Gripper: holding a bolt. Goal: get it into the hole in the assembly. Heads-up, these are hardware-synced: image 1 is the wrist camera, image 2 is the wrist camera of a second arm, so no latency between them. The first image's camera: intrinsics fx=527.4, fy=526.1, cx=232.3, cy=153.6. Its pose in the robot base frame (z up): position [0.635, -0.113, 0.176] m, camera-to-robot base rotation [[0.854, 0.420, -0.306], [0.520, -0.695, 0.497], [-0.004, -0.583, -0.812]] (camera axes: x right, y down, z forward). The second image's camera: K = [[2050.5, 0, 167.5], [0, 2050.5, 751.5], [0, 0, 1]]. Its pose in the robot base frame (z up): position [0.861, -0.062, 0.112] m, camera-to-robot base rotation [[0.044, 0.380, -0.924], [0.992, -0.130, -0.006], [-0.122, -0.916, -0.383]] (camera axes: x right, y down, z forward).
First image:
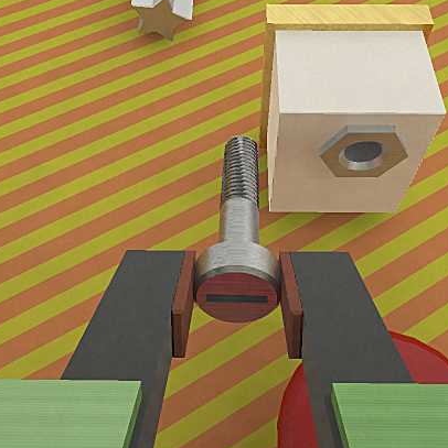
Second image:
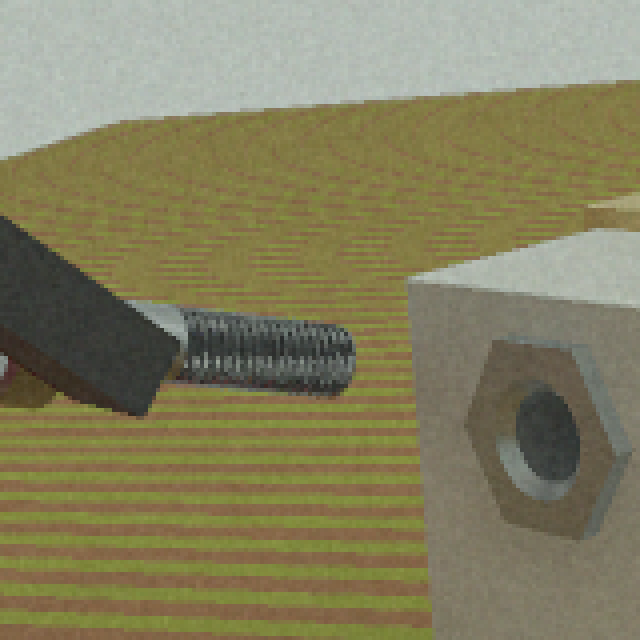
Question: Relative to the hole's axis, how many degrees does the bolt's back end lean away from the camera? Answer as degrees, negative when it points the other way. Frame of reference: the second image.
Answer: -4

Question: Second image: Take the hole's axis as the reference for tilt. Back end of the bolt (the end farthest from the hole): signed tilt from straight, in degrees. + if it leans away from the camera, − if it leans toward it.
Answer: -4°

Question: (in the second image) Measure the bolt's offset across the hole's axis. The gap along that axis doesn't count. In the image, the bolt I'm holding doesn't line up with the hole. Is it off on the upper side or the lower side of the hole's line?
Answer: upper

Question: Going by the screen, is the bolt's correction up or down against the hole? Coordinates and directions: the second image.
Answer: The correction is down on the screen.

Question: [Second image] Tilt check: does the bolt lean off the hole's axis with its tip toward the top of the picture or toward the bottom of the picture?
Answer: Down

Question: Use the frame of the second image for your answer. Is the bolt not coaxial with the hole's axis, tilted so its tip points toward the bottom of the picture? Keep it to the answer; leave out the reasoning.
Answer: Yes

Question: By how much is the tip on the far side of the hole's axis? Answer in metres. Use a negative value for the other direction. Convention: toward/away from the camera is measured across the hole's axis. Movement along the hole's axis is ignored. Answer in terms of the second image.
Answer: 0.0335

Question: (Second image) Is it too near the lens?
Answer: No

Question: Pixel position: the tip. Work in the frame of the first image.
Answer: (241, 148)

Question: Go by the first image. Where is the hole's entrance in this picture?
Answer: (363, 156)

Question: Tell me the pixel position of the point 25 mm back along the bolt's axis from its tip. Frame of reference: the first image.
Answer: (239, 207)

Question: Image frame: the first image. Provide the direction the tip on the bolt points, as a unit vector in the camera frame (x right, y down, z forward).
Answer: [0.03, -0.61, 0.80]

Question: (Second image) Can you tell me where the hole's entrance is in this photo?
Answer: (536, 440)

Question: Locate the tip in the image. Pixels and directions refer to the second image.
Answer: (335, 362)

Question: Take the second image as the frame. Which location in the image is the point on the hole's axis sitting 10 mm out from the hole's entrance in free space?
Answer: (473, 459)

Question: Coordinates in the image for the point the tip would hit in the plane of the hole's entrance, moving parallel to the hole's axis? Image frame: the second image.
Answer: (344, 359)

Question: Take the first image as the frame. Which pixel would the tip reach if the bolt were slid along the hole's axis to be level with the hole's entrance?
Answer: (241, 144)
